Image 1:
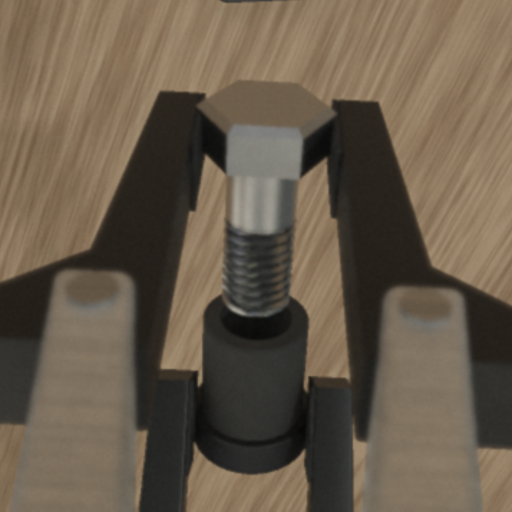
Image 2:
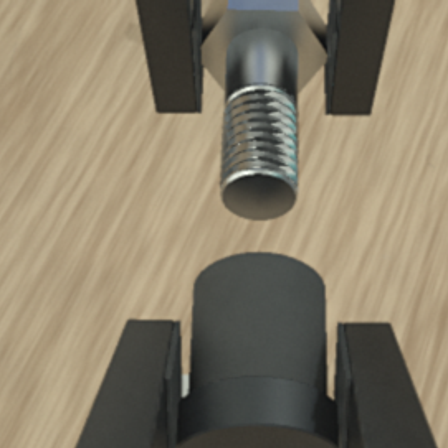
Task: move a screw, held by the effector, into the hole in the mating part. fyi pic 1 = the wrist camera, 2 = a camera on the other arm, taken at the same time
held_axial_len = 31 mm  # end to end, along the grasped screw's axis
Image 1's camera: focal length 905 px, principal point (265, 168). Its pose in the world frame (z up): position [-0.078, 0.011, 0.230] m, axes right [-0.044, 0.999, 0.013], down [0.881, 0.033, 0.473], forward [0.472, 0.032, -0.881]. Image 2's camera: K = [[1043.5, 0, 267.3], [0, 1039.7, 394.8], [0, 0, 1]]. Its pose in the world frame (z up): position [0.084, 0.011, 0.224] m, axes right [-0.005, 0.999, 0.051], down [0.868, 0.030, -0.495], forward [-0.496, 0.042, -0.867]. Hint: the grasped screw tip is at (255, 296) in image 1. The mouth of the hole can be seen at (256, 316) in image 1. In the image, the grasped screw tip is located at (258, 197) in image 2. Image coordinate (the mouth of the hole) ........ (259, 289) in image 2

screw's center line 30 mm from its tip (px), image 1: (266, 107)
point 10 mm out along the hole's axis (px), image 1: (258, 263)
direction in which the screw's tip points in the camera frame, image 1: [-0.05, 0.87, 0.49]
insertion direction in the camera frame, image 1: [-0.04, 0.87, 0.49]
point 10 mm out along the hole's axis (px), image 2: (260, 225)
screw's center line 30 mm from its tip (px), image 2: (262, 26)
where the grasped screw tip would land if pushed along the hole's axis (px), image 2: (258, 256)
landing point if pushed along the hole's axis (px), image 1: (253, 345)
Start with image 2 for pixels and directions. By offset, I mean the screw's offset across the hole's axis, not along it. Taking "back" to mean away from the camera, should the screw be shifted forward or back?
back
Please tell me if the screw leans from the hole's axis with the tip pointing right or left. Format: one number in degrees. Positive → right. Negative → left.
0
